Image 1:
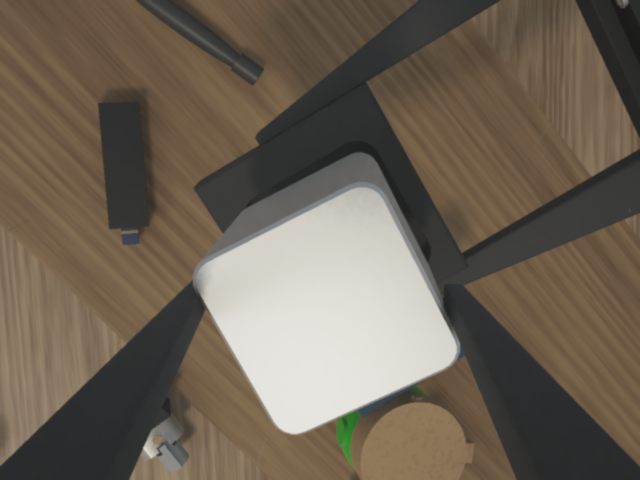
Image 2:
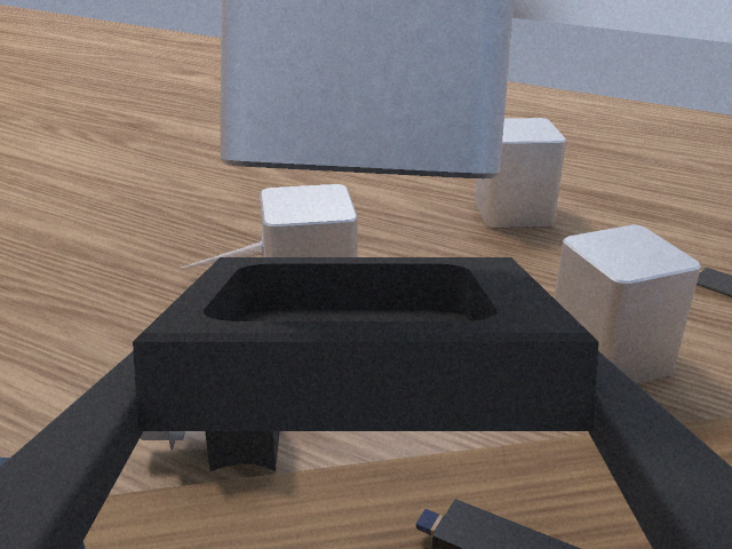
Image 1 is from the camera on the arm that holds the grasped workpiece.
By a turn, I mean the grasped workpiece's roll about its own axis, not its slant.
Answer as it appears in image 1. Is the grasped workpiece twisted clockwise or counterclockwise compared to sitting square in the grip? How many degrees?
Counterclockwise, 28°
